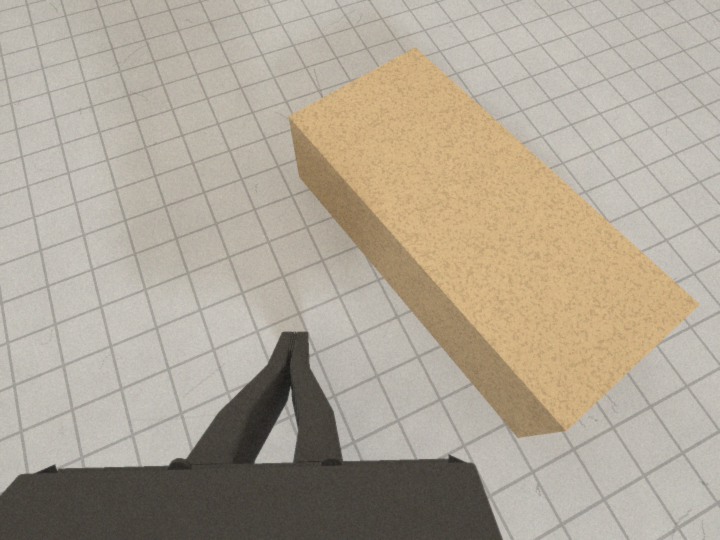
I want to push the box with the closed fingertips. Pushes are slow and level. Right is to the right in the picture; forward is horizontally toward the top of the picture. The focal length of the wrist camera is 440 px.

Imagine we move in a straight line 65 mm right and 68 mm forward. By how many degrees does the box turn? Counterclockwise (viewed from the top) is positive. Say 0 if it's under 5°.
-21
